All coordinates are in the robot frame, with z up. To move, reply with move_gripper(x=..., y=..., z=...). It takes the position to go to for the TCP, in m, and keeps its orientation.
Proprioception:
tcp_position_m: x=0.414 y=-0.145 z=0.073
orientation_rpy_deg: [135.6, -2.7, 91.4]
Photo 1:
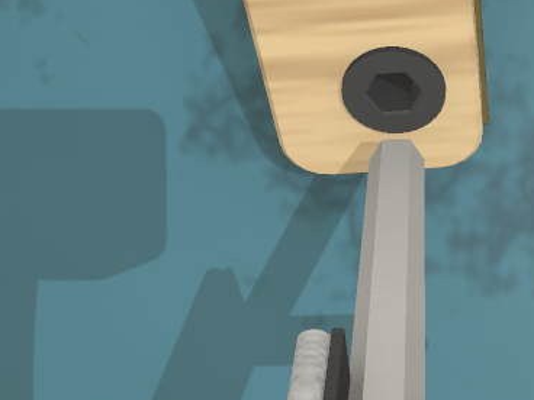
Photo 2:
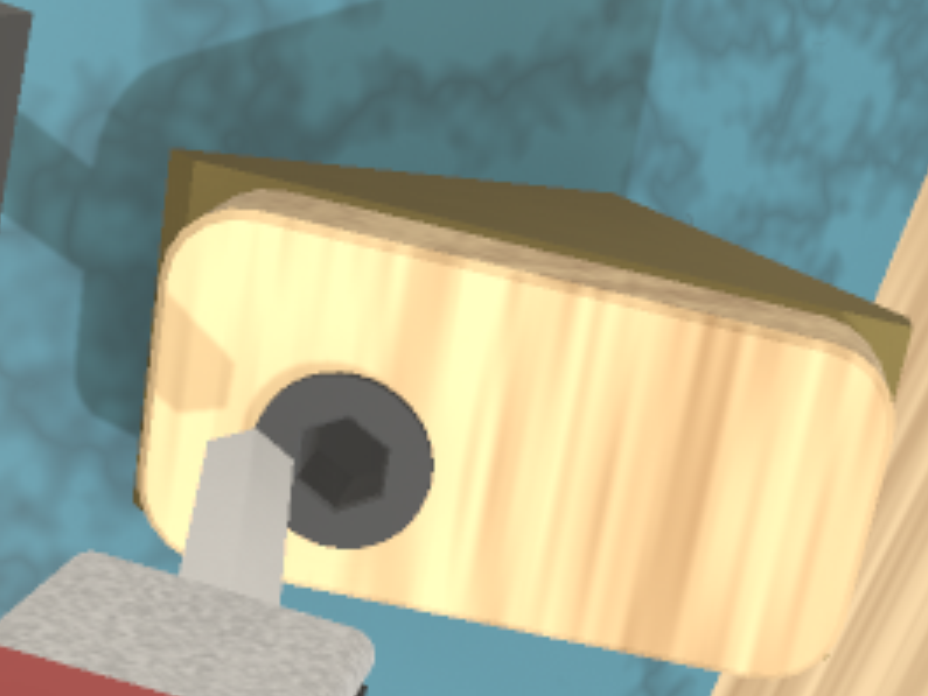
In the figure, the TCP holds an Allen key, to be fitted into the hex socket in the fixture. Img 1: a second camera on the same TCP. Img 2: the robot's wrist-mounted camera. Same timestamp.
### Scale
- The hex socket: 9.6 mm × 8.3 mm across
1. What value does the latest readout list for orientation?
[135.6, -2.7, 91.4]
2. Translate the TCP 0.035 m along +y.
move_gripper(x=0.414, y=-0.110, z=0.073)
